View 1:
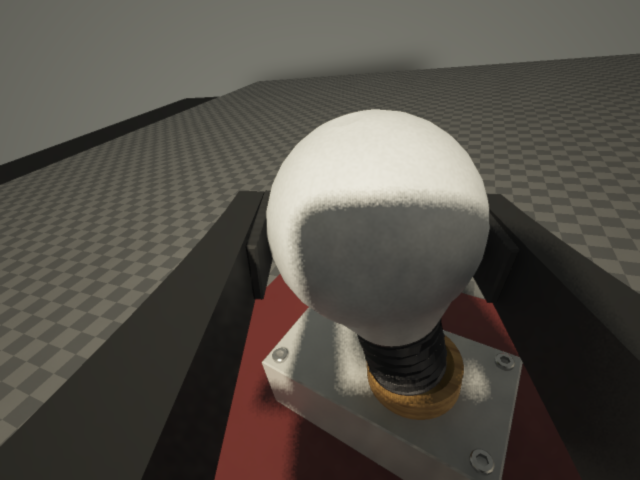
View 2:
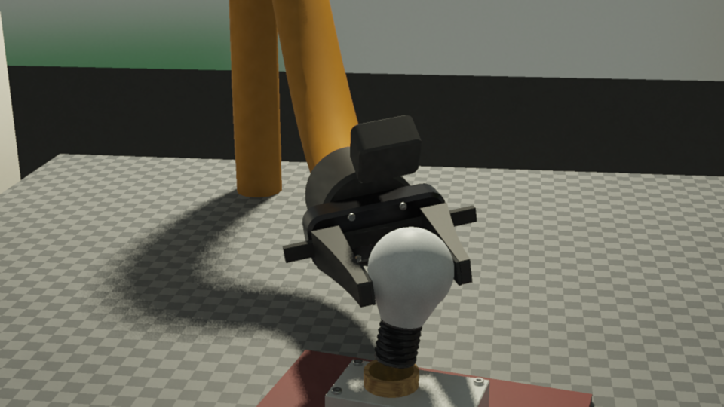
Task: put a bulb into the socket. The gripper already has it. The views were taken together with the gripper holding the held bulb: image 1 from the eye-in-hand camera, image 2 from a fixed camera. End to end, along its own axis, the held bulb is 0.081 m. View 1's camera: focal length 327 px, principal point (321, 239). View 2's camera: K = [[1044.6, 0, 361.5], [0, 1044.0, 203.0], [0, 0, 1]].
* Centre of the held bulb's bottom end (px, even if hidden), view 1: (406, 360)
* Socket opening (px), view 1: (413, 358)
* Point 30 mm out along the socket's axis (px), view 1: (416, 297)
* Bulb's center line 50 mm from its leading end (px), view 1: (377, 242)
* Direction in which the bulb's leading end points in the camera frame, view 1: [0.29, 0.79, 0.54]
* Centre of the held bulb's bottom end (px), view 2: (394, 359)
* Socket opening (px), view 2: (391, 370)
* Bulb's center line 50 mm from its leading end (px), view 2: (408, 280)
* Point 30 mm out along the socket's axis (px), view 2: (391, 323)
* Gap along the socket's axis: 4.8 mm
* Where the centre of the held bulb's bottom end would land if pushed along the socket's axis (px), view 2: (394, 366)
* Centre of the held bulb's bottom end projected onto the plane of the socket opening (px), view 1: (406, 369)

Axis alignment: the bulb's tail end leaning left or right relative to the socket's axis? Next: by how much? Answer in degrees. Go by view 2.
Right, 9°

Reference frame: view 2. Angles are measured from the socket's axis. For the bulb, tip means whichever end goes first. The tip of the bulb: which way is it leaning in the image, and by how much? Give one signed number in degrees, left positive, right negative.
9°

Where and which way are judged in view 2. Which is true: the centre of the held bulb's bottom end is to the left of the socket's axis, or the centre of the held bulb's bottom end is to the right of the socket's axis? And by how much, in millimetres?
Right, 2.0 mm

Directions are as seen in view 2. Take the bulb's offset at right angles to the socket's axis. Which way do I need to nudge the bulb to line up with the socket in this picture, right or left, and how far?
Left, 2.0 mm

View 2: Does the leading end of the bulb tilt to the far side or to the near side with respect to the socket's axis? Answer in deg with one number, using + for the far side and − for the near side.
-3

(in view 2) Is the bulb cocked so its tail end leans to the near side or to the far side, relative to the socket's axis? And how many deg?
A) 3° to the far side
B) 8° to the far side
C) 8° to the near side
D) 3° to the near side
A

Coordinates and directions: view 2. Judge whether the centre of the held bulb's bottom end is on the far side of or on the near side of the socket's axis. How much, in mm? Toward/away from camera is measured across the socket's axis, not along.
Far side, 4.5 mm

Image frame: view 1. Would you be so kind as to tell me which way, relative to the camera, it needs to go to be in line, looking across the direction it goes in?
Away from the camera

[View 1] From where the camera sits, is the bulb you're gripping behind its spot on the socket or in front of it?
In front

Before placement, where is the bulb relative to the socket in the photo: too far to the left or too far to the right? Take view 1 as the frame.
It's too far to the left.

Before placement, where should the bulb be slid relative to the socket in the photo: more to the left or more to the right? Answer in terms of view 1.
It should be slid more to the right.
